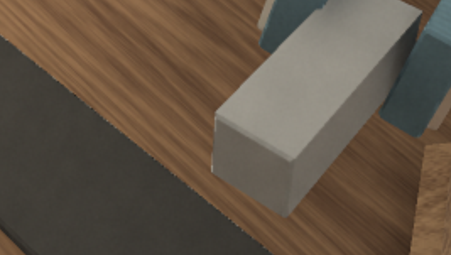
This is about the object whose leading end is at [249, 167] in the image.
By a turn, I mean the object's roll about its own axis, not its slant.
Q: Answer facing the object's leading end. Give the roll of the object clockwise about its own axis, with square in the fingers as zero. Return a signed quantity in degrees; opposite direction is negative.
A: -11
